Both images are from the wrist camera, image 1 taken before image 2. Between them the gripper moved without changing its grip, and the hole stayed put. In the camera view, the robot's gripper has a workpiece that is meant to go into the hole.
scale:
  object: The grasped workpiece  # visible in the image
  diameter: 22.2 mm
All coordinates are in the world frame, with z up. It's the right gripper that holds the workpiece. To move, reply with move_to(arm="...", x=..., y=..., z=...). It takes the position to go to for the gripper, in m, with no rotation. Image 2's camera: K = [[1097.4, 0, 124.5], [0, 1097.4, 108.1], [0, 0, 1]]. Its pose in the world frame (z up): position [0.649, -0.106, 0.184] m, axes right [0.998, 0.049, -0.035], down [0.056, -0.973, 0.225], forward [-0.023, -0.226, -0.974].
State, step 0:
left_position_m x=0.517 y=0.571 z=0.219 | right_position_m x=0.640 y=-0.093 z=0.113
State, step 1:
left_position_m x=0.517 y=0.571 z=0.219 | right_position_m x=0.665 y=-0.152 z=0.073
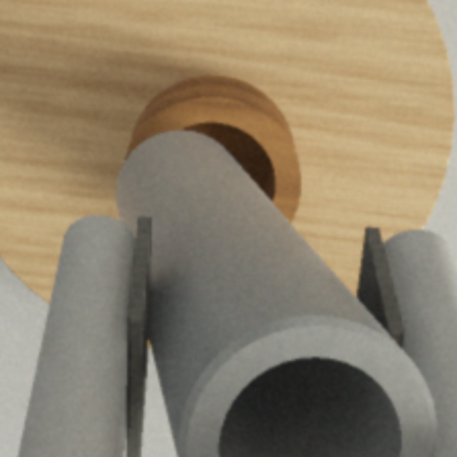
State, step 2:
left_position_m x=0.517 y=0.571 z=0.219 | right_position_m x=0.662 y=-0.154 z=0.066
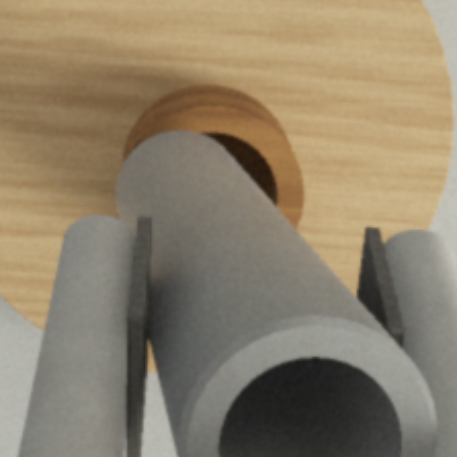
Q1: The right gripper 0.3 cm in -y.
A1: move_to(arm="right", x=0.662, y=-0.157, z=0.066)

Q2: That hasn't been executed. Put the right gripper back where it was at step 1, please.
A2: move_to(arm="right", x=0.665, y=-0.152, z=0.073)
